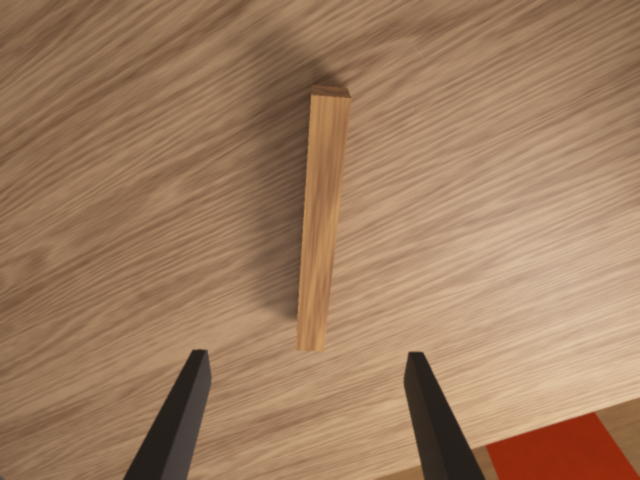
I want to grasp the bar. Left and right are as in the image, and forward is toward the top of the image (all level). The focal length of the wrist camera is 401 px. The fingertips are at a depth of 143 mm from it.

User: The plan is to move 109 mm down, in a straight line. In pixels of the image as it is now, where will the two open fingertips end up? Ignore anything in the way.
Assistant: (251, 222) and (369, 224)

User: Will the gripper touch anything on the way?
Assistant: No

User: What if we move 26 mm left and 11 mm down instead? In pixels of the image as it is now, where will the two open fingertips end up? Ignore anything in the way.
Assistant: (148, 341) and (333, 343)

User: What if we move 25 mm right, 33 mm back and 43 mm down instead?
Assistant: (290, 343) and (432, 345)

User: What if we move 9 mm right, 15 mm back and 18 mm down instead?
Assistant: (247, 355) and (415, 357)

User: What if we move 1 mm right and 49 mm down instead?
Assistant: (236, 282) and (388, 284)

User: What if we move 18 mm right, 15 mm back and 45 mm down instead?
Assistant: (274, 312) and (422, 314)

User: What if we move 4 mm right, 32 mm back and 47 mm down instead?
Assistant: (247, 336) and (387, 337)

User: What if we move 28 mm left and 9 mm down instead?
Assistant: (140, 346) and (327, 348)
